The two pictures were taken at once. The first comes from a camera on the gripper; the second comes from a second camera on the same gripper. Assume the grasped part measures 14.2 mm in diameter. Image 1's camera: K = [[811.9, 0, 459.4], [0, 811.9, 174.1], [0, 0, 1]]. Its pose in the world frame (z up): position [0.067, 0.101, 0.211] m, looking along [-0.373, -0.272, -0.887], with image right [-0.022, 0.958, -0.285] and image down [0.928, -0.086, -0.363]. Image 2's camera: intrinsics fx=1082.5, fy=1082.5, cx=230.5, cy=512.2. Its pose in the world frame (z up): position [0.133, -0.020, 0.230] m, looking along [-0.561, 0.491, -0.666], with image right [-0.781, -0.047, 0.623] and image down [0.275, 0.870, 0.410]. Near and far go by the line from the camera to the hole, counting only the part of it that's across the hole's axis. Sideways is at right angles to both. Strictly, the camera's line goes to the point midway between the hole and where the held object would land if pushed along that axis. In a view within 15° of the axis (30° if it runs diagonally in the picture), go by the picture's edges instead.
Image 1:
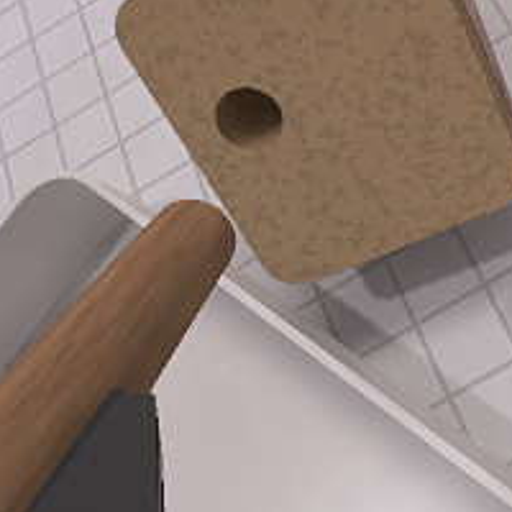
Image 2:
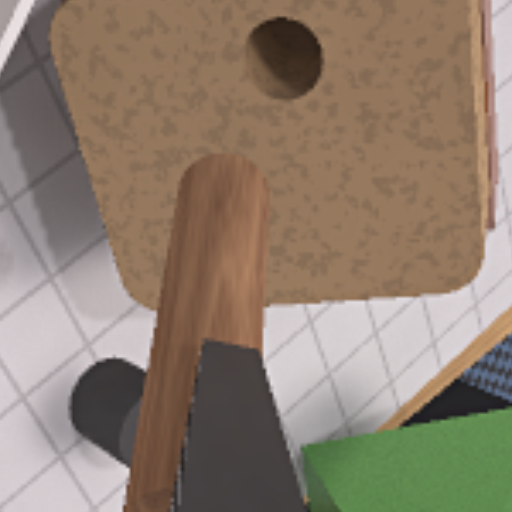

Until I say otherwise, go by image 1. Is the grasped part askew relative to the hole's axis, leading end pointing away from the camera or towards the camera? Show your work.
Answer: If it were straight, the grasped part would be seen about 34° from end-on
It's seen about 27° from end-on
Its rear end leans 34 - 27 = 7° towards the camera, so its leading end points away from the camera
=> Away

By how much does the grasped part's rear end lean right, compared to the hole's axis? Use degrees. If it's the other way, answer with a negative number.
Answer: -5
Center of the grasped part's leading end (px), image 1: (193, 238)
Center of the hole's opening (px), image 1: (249, 119)
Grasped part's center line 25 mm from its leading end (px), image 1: (142, 305)
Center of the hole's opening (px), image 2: (282, 60)
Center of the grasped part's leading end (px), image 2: (223, 196)
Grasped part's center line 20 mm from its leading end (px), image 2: (216, 266)
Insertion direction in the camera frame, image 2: [0.20, -0.67, 0.71]
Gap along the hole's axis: 53.3 mm
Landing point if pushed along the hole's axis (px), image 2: (282, 64)
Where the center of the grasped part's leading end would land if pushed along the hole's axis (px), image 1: (252, 118)
